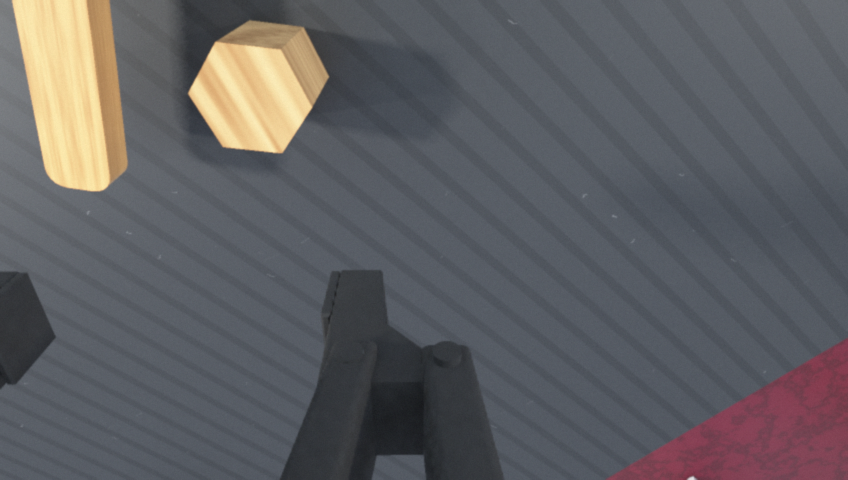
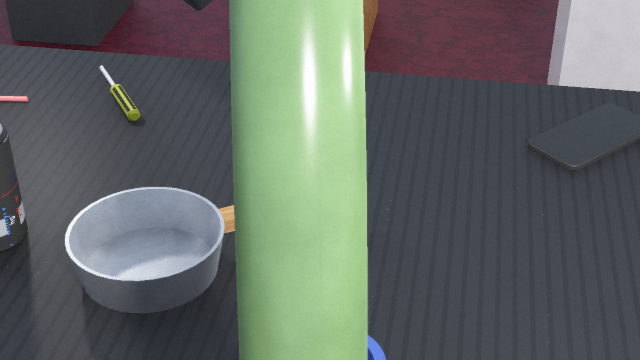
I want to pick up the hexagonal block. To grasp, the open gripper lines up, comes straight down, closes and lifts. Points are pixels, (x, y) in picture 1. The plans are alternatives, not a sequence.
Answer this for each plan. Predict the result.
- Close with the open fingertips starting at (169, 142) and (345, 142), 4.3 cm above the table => The fingers miss it, and close on air.
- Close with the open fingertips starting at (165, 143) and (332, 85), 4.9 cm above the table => The fingers miss it, and close on air.
